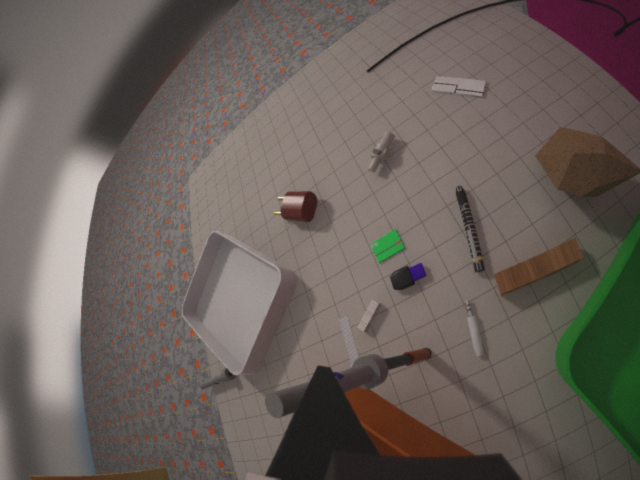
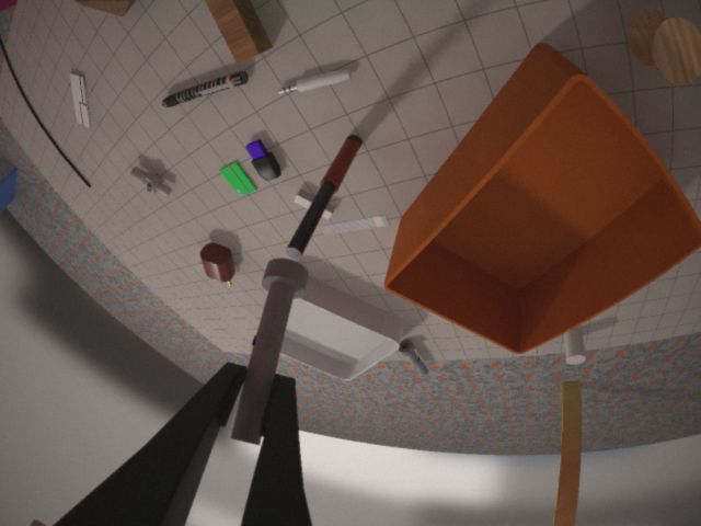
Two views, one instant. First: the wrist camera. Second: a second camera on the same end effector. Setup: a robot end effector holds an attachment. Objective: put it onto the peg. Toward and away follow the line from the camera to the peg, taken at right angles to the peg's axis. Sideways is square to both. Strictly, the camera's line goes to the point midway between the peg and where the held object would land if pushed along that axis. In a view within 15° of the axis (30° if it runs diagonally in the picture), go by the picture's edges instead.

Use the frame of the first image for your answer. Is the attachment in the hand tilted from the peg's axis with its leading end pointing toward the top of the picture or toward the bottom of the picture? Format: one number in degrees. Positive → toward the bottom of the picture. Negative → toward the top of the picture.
-5.0

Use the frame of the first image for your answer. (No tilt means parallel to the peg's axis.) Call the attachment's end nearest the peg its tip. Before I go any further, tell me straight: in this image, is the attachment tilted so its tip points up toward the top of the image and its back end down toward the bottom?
Yes

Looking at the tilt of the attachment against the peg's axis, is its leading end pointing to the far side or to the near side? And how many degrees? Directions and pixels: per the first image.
near side, 8.5 deg

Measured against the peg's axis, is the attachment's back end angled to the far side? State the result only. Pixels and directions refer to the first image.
yes
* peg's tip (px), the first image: (380, 365)
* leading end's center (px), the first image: (373, 369)
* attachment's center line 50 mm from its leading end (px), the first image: (307, 394)
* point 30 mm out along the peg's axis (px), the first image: (355, 371)
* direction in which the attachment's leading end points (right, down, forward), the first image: [0.67, 0.12, 0.73]
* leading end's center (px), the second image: (287, 270)
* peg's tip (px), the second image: (293, 253)
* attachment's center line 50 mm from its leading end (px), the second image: (256, 393)
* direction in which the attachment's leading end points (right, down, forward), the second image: [0.14, -0.82, 0.55]
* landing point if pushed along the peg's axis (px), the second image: (295, 254)
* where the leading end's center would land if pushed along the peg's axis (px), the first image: (380, 367)

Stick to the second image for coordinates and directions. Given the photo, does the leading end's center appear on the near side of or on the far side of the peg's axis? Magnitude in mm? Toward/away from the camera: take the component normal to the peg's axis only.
near side, 0.5 mm
